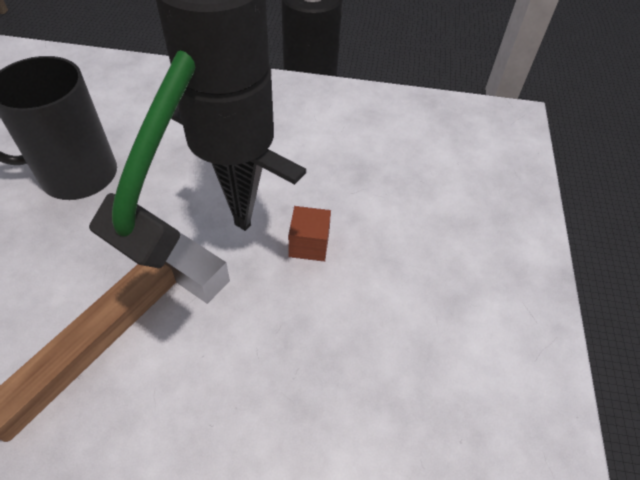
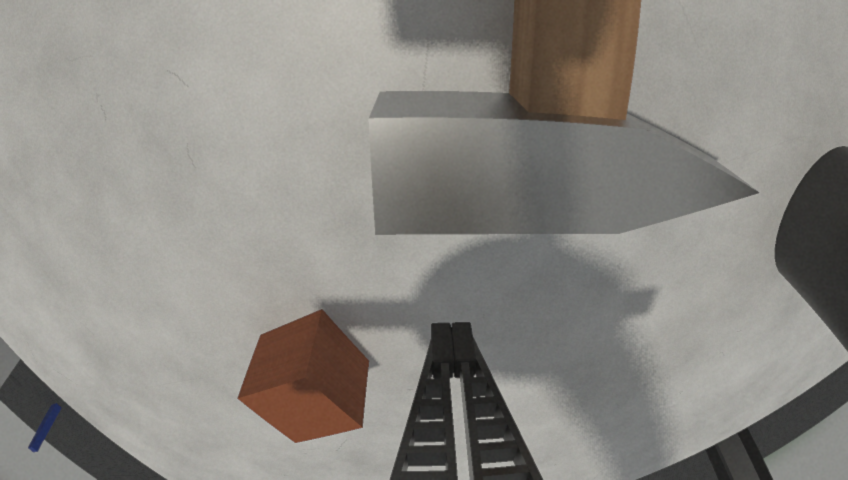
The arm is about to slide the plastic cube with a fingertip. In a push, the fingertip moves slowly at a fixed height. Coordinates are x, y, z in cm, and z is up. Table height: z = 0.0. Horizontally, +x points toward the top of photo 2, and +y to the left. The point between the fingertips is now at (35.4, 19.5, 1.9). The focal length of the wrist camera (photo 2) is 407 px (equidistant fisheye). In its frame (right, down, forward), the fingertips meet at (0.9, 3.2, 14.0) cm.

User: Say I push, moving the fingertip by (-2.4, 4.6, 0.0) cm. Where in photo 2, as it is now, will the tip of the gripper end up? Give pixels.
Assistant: (330, 374)

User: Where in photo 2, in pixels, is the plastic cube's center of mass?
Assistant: (307, 379)

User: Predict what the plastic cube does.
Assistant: It slides along with almost no turn.

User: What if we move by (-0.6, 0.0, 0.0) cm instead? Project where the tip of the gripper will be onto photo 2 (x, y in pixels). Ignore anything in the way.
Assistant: (449, 343)

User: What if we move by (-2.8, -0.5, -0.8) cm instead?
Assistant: (457, 364)

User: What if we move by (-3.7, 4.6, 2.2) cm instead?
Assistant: (329, 436)

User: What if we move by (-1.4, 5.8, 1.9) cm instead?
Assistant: (285, 394)
